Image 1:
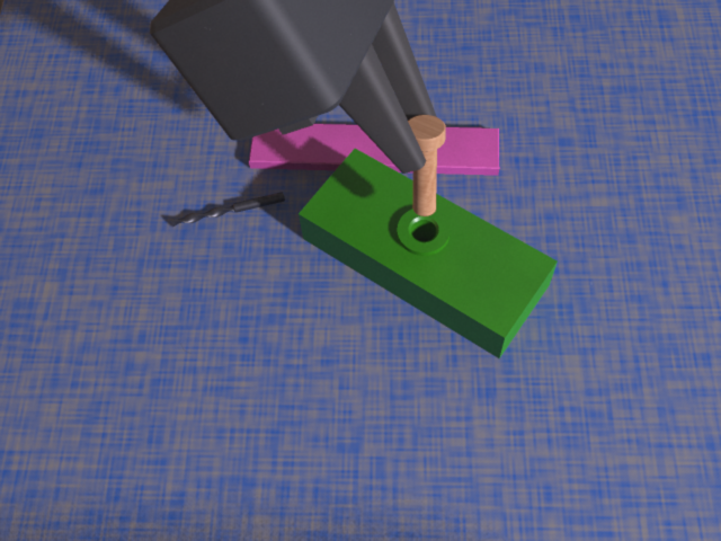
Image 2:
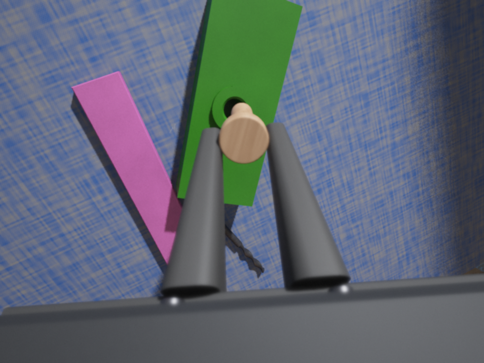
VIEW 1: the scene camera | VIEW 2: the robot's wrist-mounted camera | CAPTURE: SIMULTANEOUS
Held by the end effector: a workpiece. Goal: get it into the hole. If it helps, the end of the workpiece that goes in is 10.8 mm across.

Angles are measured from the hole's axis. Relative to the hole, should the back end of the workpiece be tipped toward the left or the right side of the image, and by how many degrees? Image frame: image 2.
Toward the right side, 13 degrees
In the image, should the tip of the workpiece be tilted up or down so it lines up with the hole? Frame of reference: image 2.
down
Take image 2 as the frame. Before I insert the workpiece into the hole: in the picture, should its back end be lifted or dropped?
Lifted
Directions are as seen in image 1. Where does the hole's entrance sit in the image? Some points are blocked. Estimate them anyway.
(423, 229)
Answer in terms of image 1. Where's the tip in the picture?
(424, 210)
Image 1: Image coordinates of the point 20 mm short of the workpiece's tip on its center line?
(424, 178)
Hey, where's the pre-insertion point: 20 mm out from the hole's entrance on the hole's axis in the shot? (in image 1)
(424, 207)
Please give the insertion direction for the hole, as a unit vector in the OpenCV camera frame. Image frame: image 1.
[0.05, 0.47, 0.88]
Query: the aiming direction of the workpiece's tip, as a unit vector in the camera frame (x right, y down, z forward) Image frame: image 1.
[0.05, 0.67, 0.74]
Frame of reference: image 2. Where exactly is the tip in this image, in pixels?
(241, 113)
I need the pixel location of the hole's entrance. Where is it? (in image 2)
(234, 110)
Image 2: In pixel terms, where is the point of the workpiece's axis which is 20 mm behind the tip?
(242, 121)
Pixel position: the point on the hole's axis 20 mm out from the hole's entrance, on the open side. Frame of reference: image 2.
(243, 113)
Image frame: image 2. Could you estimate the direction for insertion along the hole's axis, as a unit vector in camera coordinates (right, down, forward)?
[-0.25, -0.31, 0.92]
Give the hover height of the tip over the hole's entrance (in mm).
17
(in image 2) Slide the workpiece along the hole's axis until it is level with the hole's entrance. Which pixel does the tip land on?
(234, 110)
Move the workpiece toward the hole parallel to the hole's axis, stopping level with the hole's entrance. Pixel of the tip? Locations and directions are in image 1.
(423, 228)
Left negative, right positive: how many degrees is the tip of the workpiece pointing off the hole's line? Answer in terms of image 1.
2°
